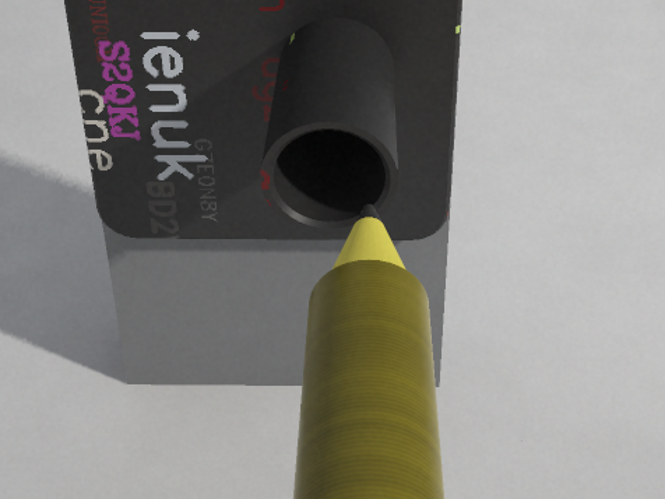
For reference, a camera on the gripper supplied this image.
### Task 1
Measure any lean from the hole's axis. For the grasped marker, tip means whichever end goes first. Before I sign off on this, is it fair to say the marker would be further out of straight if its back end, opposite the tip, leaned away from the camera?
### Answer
No
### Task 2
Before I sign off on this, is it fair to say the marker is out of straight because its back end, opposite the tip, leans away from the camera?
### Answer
No
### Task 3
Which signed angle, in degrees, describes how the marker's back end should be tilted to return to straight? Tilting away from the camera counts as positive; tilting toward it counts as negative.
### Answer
+2°
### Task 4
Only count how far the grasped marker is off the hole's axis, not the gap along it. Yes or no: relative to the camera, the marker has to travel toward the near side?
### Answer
No
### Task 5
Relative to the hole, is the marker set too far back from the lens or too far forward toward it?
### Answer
Too far forward toward the lens, 10.7 mm.
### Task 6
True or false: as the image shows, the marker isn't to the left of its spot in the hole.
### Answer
True
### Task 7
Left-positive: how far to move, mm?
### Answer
6.8 mm
